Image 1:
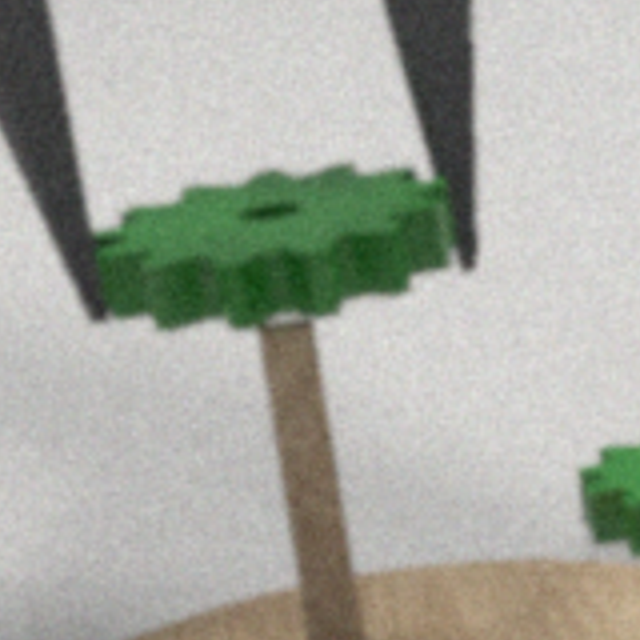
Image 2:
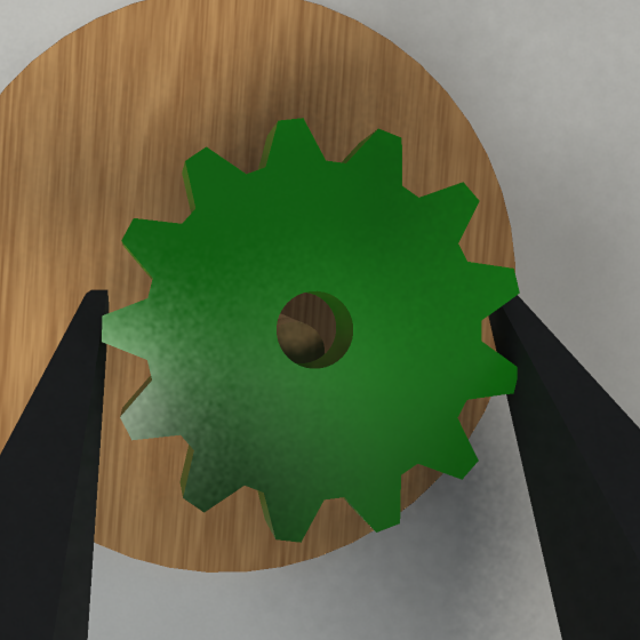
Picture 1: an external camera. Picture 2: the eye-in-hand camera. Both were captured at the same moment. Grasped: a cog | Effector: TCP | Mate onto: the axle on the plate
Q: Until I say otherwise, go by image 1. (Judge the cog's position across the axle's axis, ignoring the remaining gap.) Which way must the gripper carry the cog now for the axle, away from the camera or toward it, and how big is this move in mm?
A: Away from the camera, 4.2 mm.
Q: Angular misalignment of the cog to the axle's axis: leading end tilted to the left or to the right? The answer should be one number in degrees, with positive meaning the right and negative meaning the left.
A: 1
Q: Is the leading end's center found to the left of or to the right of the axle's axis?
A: right
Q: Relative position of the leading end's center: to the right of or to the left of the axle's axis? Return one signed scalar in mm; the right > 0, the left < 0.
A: 0.8
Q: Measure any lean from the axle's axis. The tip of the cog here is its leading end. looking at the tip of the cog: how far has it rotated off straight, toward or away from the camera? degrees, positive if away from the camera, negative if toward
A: +2°
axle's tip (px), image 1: [285, 326]
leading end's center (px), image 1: [282, 276]
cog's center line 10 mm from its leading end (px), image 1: [271, 215]
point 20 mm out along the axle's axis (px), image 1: [265, 203]
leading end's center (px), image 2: [301, 327]
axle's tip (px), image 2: [294, 352]
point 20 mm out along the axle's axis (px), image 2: [315, 366]
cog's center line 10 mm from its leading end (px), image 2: [314, 329]
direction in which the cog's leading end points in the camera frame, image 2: [-0.05, 0.01, 1.00]
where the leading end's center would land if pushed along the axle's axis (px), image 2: [292, 323]
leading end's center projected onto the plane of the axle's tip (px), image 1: [291, 332]
